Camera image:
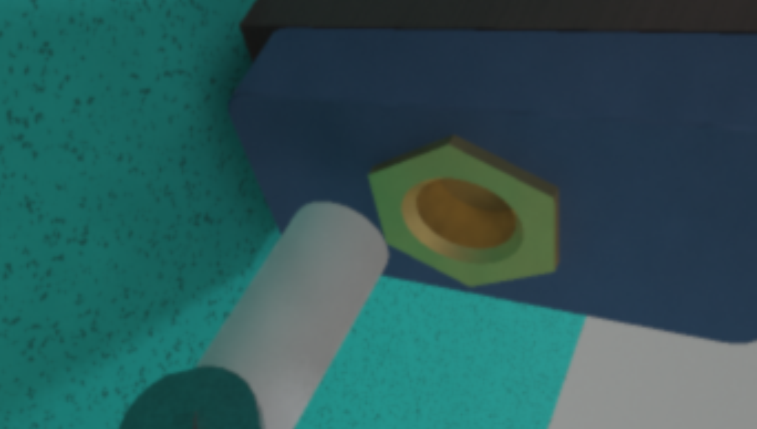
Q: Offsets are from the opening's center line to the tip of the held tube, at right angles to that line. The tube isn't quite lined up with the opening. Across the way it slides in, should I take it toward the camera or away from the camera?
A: away

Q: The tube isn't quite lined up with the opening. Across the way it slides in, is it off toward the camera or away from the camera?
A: toward

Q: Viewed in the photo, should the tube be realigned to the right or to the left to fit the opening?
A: Right

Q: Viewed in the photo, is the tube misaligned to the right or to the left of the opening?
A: Left

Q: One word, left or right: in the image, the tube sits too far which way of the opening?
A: left

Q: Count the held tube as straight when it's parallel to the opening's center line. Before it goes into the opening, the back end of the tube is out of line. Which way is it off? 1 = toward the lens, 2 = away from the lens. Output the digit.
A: 1

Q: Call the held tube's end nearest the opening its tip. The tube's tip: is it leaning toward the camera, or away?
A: away

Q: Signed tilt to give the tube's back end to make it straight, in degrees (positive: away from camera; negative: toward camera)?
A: +5.1°
